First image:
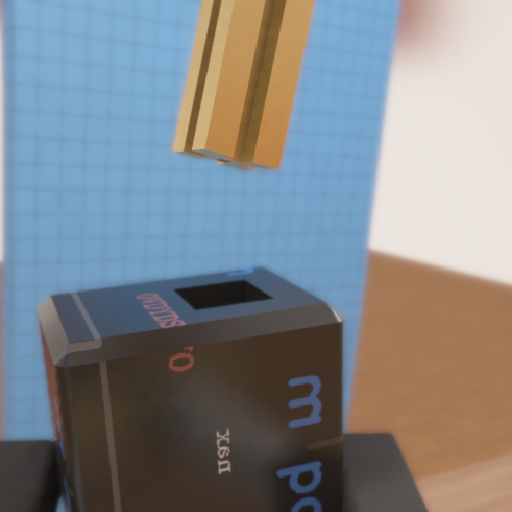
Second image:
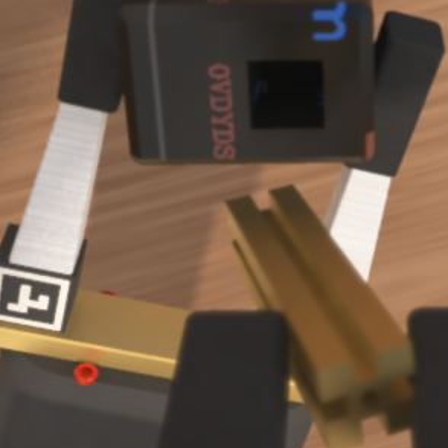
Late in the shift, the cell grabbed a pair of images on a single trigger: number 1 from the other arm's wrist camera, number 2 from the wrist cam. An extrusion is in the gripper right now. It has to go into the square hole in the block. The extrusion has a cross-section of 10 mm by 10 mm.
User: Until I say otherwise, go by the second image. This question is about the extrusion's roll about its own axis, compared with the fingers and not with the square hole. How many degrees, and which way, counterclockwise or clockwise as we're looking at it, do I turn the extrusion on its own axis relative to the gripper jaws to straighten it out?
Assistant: 7 degrees clockwise
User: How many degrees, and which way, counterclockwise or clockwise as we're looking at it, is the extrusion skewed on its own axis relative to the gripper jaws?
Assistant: 7 degrees counterclockwise
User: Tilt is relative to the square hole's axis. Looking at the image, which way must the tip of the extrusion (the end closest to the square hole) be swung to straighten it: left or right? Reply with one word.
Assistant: right
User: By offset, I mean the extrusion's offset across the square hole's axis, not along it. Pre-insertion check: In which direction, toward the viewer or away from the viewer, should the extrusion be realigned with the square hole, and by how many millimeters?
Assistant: Toward the viewer, 11.4 mm
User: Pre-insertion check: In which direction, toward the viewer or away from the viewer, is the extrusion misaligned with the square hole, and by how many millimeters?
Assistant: Away from the viewer, 11.4 mm
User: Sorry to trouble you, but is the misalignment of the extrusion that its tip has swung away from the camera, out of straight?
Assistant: Yes
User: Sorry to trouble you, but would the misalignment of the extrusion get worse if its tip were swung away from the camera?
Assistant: Yes
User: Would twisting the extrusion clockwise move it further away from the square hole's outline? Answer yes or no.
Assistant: No
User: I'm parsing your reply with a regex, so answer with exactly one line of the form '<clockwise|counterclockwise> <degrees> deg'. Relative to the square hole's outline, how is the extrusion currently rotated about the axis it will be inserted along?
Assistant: counterclockwise 6 deg
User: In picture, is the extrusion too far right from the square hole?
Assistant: No
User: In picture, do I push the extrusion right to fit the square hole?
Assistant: Yes
